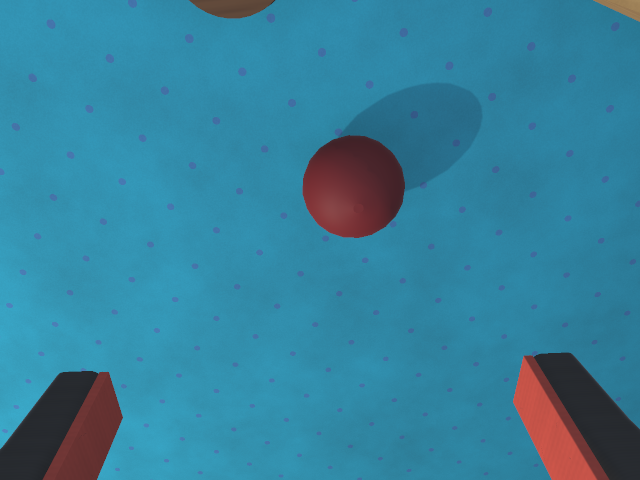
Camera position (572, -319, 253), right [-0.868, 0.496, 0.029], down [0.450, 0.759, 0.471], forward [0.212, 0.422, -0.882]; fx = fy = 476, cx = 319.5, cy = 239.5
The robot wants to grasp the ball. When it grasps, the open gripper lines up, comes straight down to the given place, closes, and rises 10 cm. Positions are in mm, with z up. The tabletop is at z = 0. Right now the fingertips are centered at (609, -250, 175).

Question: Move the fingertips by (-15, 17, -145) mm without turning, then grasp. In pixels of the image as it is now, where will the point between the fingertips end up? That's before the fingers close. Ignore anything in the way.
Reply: (354, 181)

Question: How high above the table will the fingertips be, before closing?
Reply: 31 mm

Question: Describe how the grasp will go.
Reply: It's held firmly, and lifts cleanly.

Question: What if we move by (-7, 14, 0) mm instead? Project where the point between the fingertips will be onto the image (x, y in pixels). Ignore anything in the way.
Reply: (374, 414)
